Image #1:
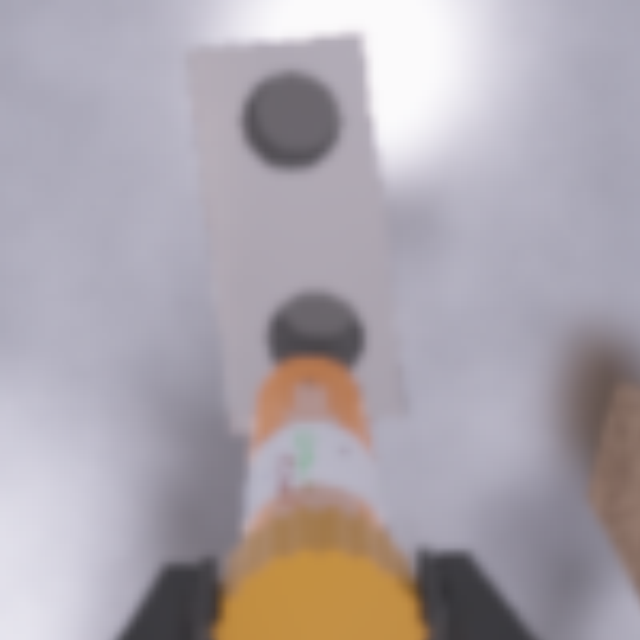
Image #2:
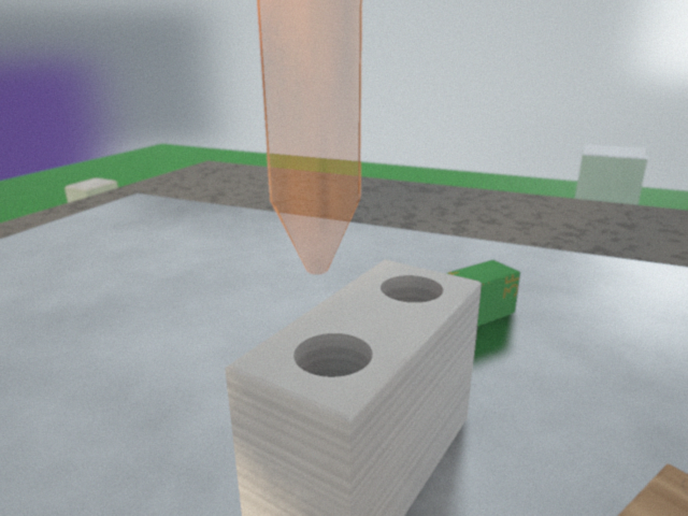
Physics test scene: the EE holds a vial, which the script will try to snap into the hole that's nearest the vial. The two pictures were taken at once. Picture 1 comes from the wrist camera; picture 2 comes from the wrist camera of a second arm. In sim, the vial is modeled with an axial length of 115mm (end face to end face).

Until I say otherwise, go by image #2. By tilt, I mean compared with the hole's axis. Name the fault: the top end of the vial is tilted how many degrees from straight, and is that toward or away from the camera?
3 degrees toward the camera

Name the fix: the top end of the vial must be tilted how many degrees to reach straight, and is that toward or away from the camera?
3 degrees away from the camera

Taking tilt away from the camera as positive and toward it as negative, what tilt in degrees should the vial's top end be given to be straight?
+3°

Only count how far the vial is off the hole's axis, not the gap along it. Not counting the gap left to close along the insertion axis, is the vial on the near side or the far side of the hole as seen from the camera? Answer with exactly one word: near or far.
near

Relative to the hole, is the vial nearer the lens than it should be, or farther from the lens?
Nearer

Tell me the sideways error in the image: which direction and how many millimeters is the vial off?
Left, 3.2 mm
